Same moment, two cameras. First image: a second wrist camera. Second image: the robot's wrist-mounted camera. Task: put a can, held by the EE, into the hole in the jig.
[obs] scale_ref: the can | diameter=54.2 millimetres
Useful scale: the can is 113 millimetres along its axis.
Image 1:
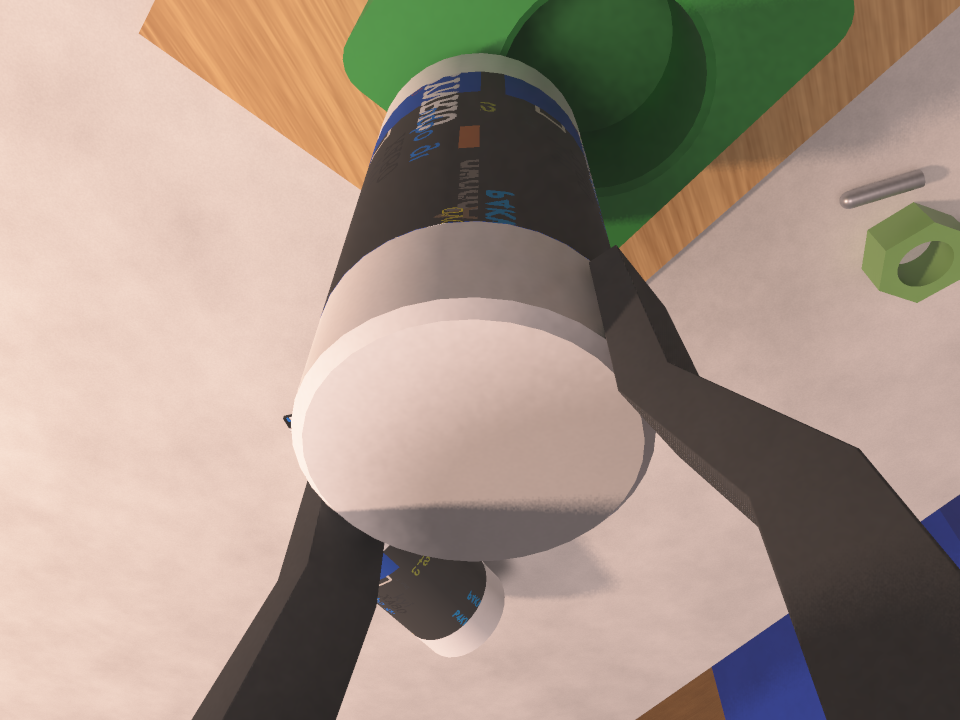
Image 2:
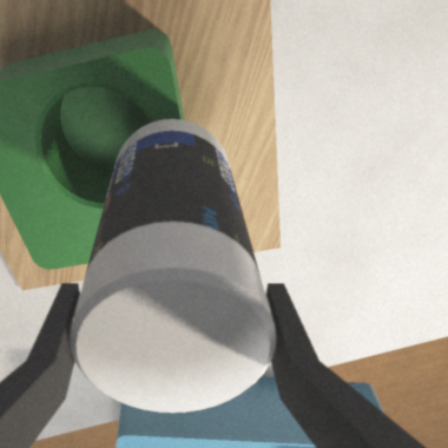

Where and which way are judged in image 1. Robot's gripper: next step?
Move the can 35.1 mm right and 6.4 mm to the near side. Then slide it straight in.
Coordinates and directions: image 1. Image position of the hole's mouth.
(603, 95)
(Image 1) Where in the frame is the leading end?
(479, 155)
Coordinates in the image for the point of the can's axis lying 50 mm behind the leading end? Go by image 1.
(477, 247)
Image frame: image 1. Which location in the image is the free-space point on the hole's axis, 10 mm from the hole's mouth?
(608, 108)
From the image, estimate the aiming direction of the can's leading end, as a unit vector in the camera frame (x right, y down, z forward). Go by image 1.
[0.01, -0.62, 0.78]
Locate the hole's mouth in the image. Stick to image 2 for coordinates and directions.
(99, 151)
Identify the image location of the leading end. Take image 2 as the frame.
(172, 177)
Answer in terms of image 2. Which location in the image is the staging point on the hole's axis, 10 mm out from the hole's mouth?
(96, 159)
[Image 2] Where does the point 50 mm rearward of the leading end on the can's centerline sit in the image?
(172, 231)
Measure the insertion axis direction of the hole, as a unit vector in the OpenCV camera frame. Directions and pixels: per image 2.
[0.00, -0.63, 0.78]
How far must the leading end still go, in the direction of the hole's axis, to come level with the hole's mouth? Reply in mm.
6.6 mm
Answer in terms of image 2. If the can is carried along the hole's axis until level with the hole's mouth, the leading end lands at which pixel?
(172, 171)
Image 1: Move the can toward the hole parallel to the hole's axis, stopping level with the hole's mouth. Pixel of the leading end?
(479, 146)
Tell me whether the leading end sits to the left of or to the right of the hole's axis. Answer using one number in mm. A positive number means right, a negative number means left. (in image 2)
35.7
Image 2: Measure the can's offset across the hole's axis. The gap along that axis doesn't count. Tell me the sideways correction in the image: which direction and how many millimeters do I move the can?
Left, 35.7 mm
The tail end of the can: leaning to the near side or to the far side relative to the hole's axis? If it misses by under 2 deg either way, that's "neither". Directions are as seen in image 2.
neither
